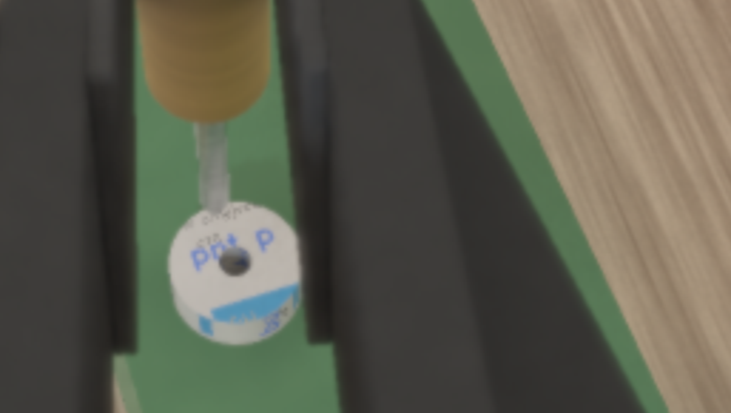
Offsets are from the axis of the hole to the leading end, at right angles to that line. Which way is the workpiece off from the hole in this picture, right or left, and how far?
Left, 1.5 mm

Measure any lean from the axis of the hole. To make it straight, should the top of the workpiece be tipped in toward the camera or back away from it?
It should be tipped 6 degrees back away from the camera.
